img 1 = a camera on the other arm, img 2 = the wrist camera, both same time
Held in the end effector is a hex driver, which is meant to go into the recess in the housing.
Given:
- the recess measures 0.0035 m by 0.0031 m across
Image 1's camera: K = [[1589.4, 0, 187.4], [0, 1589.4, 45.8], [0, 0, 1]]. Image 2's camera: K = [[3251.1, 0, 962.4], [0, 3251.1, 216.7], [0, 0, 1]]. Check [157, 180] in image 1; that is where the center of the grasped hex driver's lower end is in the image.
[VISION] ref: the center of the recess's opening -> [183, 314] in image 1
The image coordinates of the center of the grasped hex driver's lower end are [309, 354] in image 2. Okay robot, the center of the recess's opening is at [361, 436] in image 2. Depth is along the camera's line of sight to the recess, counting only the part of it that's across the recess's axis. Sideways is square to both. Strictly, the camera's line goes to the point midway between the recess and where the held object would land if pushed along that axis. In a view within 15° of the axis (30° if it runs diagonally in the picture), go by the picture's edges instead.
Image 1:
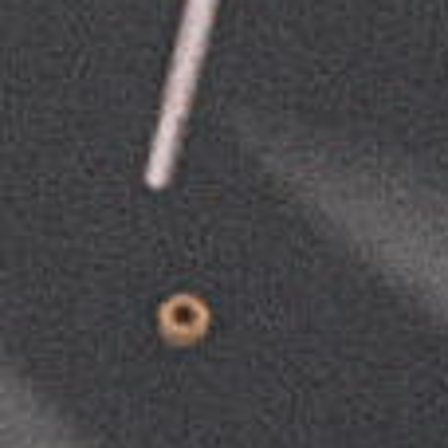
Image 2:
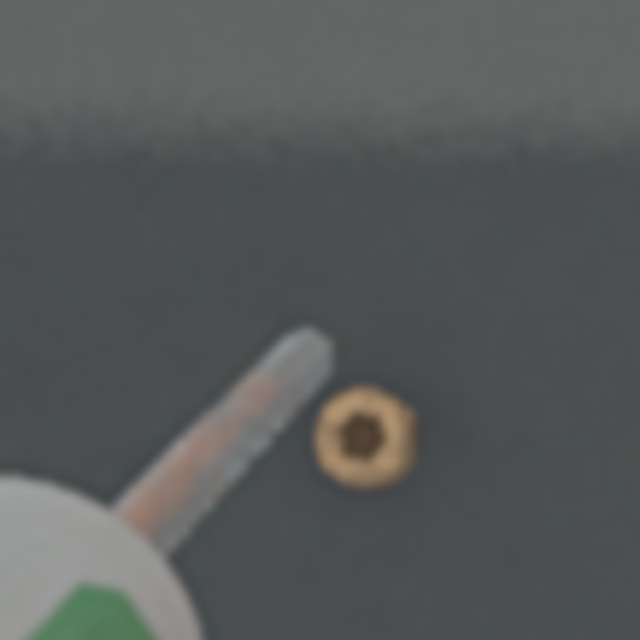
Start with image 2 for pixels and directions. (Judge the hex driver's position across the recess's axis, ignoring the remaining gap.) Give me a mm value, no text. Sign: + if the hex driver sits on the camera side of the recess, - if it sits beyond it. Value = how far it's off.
2.8
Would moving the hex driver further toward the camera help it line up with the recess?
No
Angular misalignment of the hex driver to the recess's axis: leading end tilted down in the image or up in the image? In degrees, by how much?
16 deg up
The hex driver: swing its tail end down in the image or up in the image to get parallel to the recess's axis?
up
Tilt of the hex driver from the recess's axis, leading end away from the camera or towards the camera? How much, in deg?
13 deg away
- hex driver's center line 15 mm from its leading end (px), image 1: [184, 70]
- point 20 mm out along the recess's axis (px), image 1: [188, 221]
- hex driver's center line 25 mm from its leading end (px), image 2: [203, 464]
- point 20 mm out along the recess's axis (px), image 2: [269, 395]
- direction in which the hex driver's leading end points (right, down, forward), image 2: [0.00, -0.17, 0.99]
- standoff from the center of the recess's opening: 25.7 mm
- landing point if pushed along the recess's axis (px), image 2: [421, 412]
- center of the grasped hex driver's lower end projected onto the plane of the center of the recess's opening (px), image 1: [153, 303]
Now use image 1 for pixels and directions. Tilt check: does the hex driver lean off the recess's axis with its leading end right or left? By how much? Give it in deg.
10 deg left
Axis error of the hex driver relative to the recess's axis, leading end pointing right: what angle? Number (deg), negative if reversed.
-10
